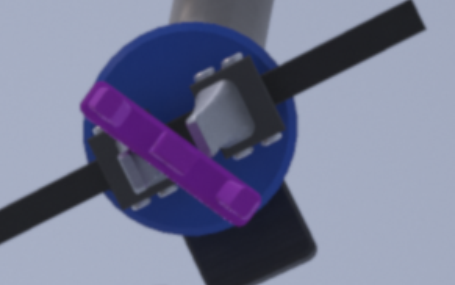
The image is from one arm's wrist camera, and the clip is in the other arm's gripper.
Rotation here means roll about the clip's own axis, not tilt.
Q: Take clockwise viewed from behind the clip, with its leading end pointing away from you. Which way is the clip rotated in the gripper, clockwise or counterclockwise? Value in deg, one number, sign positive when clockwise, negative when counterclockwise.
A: 27
